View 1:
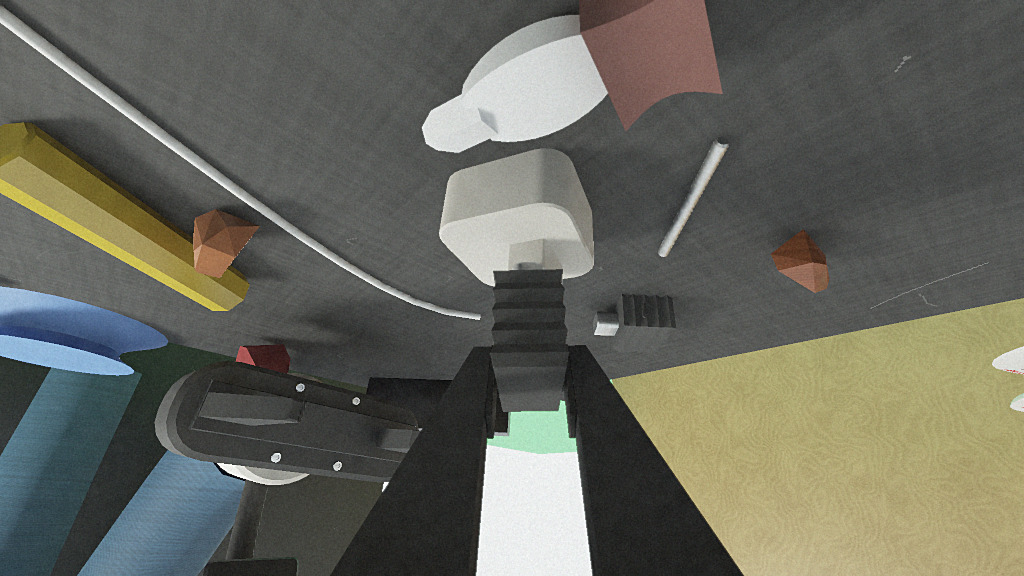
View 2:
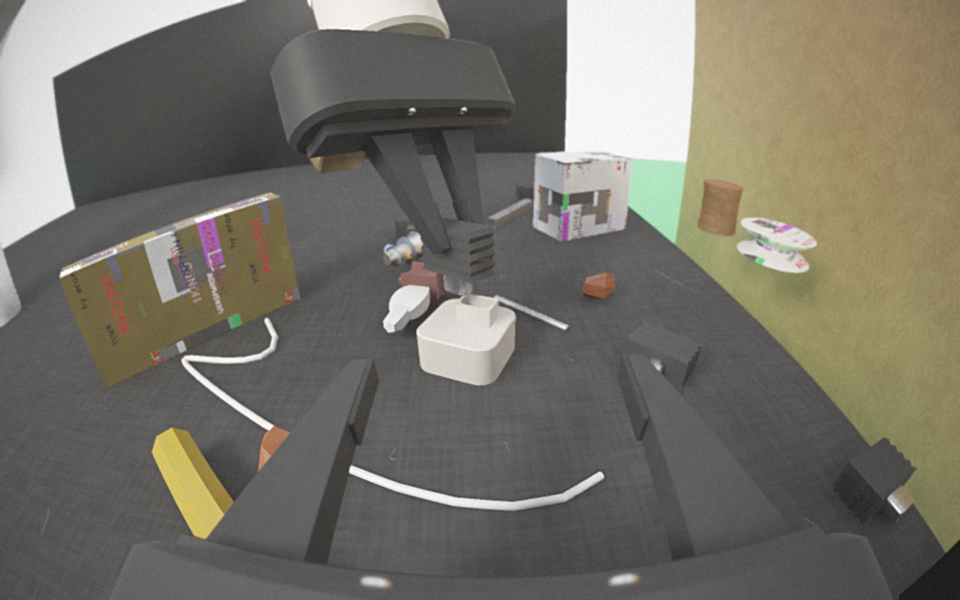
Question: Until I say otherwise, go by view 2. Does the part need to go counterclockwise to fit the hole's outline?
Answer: Yes

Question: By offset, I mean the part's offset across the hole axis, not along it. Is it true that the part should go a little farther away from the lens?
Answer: No

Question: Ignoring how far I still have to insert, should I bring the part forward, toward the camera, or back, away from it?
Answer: I should bring it forward.

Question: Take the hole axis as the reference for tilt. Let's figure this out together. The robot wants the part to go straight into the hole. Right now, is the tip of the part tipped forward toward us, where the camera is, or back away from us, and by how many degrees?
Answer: Forward toward us, 5 degrees.

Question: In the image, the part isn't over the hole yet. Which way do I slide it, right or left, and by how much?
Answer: Right, 9.6 mm

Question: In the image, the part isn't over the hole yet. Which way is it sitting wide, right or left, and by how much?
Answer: Left, 9.6 mm

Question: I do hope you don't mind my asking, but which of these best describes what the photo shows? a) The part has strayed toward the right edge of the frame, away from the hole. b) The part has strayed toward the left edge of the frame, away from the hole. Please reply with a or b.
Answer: b
